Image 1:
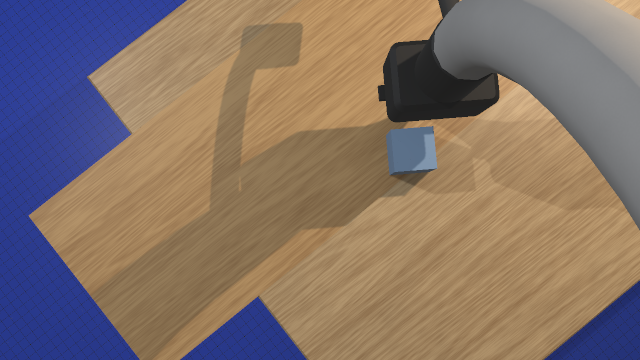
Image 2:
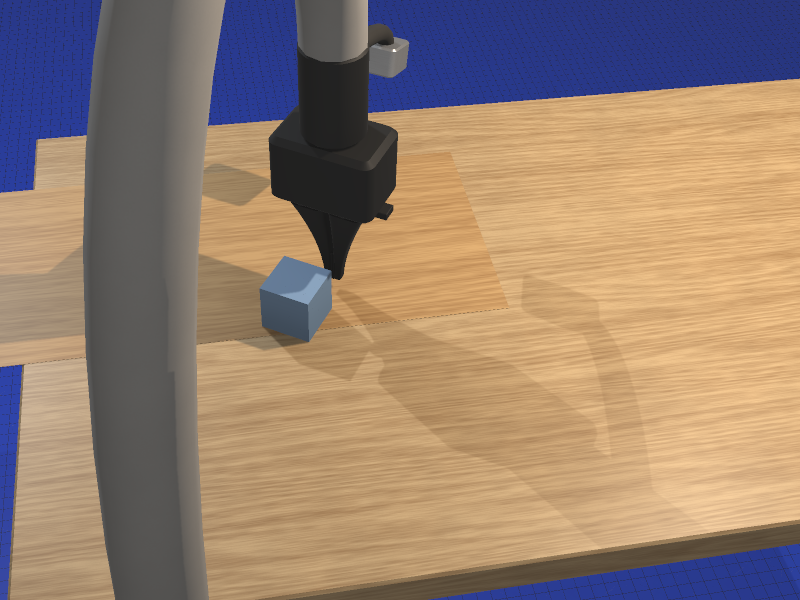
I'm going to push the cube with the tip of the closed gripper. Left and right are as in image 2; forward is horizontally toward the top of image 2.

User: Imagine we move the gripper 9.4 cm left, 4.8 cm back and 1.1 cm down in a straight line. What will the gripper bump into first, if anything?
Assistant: The cube
